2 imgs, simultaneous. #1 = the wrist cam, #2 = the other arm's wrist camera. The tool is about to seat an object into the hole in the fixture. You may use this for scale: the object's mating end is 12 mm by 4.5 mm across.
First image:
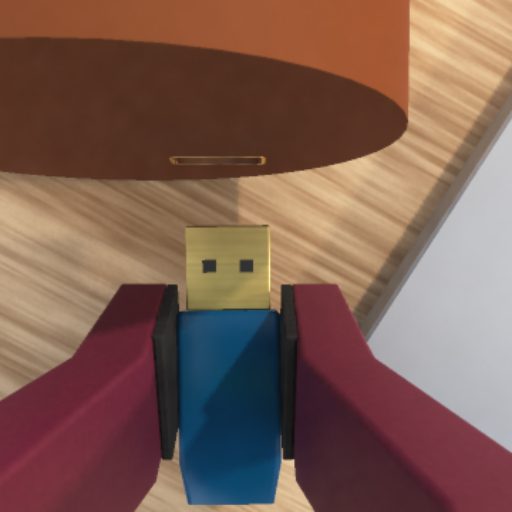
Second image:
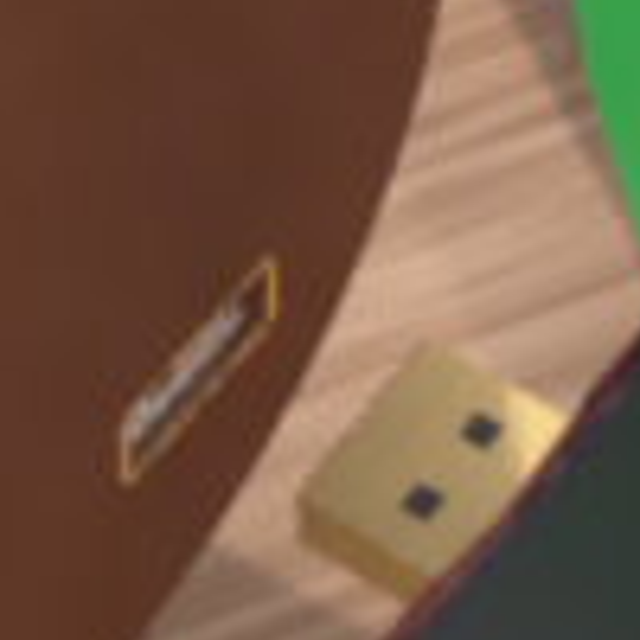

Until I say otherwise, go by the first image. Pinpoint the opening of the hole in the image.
(217, 160)
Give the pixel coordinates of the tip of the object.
(227, 226)
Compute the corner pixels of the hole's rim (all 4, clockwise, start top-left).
(172, 157), (262, 157), (261, 163), (175, 163)
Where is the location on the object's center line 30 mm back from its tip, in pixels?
(230, 431)
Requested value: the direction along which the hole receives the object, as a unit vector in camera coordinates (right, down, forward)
[0.00, -1.00, -0.08]
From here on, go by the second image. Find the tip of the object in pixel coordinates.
(360, 438)
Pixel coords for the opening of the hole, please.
(198, 369)
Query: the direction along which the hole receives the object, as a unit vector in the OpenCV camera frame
[-0.82, -0.50, 0.27]
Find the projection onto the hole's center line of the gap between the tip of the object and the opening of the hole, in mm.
9.3 mm
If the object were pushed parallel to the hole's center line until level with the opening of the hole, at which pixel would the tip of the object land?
(213, 352)
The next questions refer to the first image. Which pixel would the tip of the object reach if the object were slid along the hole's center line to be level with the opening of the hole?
(227, 160)
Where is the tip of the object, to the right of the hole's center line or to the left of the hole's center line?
Right
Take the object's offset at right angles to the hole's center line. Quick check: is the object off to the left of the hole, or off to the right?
It's off to the right.
